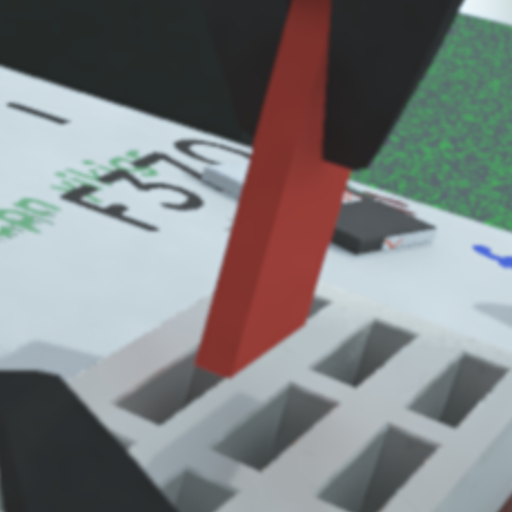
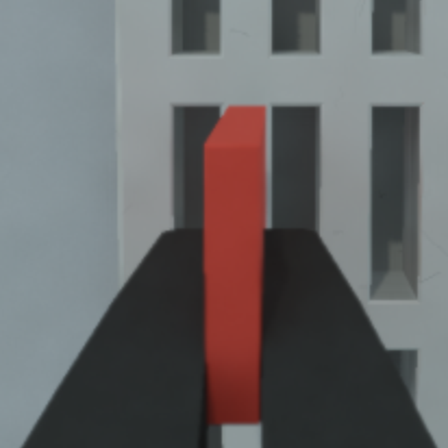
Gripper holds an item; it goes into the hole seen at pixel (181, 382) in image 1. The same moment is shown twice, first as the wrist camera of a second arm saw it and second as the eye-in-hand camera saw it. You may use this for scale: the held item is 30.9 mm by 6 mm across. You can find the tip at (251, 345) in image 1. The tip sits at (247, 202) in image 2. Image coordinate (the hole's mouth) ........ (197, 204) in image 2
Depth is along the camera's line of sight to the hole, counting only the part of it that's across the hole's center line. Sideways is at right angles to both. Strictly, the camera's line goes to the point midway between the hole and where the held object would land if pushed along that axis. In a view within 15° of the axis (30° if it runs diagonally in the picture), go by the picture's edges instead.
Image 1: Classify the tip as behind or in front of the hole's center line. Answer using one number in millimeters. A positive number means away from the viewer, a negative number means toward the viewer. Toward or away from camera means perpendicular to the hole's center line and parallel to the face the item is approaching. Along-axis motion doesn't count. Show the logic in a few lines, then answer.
Tip at (251, 345), hole at (181, 382)
Gap along the axis ≈ 10.1 mm
Pushed straight in, it lands at (235, 400)
Its miss has a component of 1.9 px toward the viewer
Scale that way ≈ 2.6 px/mm
Offset = 1.9 / 2.6 = 0.7 mm
=> -0.7
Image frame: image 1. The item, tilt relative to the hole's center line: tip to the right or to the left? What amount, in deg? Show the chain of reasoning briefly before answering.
Tip at (251, 345)
30 mm back along its center line: (301, 169)
If it were straight, that would be at (302, 170)
The difference has a component of 1.0 px to the left
At about 6.92 px/mm, that's 1.0 / 6.92 = 0.1 mm
Its back end leans asin(0.1 / 30) = 0° that way
=> 0 deg
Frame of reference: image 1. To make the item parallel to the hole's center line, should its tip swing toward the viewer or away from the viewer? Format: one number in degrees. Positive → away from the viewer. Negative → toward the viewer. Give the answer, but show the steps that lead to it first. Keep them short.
If it were straight, the item would be seen about 67° from end-on
It's seen about 67° from end-on
Its back end leans 67 - 67 = 0°
=> 0
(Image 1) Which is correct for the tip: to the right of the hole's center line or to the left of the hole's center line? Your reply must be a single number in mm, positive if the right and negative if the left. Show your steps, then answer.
Tip at (251, 345), hole at (181, 382)
Gap along the axis ≈ 10.1 mm
Pushed straight in, it lands at (235, 400)
Its miss has a component of 57.0 px to the right
Scale that way ≈ 6.4 px/mm
Offset = 57.0 / 6.4 = 8.9 mm
=> 8.9
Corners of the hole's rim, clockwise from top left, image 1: (112, 403), (200, 345), (244, 363), (159, 424)
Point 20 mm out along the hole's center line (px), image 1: (211, 272)
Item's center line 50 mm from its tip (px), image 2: (236, 266)
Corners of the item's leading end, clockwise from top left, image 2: (228, 105), (266, 105), (266, 297), (229, 297)
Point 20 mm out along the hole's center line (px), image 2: (188, 225)
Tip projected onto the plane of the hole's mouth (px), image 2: (249, 192)
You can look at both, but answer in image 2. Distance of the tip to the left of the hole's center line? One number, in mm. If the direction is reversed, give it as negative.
-8.7
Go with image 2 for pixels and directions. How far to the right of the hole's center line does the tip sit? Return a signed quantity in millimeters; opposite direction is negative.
8.7
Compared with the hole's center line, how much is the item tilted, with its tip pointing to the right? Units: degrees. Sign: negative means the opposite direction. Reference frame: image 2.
0
